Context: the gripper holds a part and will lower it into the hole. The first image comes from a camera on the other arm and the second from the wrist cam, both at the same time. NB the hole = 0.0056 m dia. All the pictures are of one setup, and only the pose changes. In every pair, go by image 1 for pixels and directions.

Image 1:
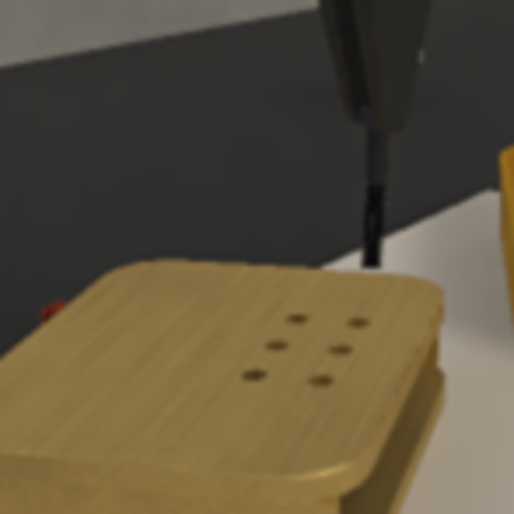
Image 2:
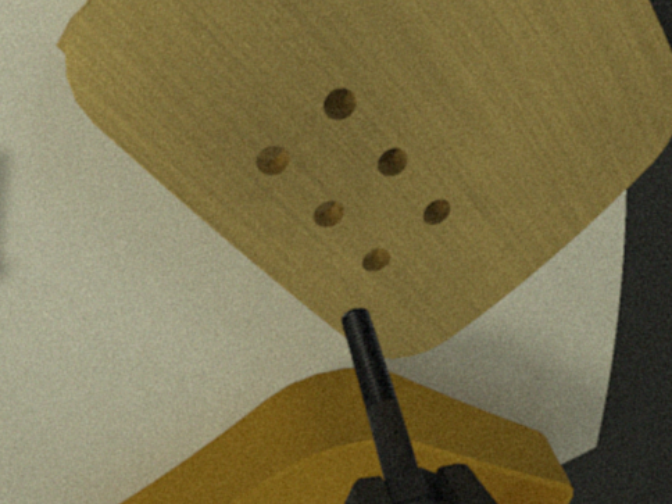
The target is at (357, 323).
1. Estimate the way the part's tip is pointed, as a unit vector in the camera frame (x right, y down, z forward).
[-0.05, 0.97, 0.22]

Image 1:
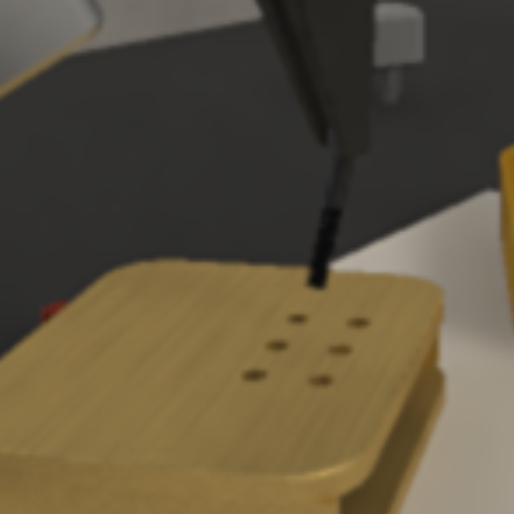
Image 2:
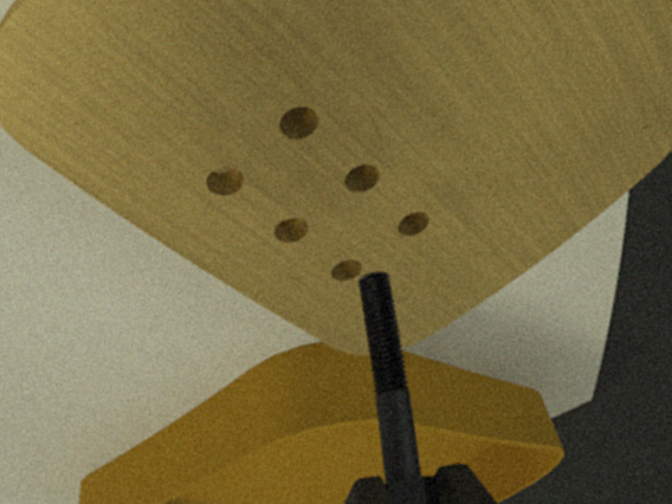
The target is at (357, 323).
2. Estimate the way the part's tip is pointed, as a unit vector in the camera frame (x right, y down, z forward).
[-0.21, 0.97, 0.14]

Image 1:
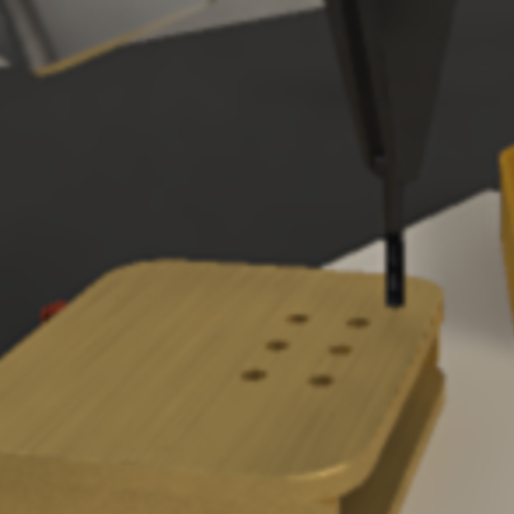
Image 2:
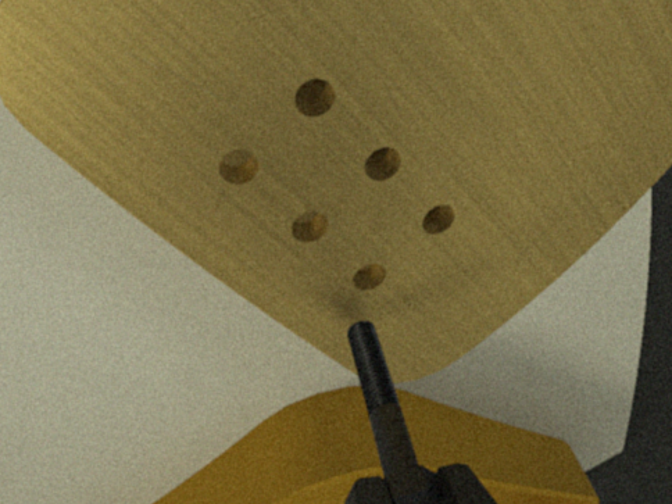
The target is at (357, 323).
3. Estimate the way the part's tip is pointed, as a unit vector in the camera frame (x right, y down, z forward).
[0.02, 0.95, 0.32]

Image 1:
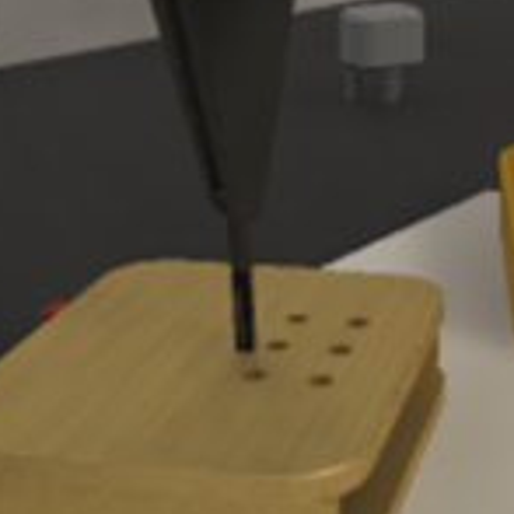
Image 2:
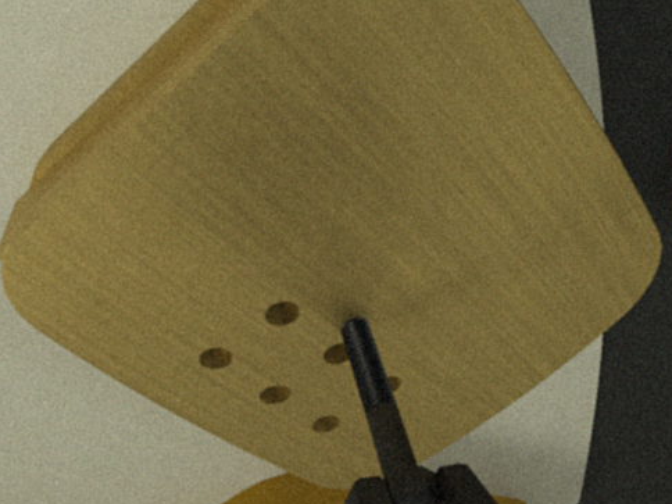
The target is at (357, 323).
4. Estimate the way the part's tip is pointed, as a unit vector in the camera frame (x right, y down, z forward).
[0.03, 0.96, 0.28]
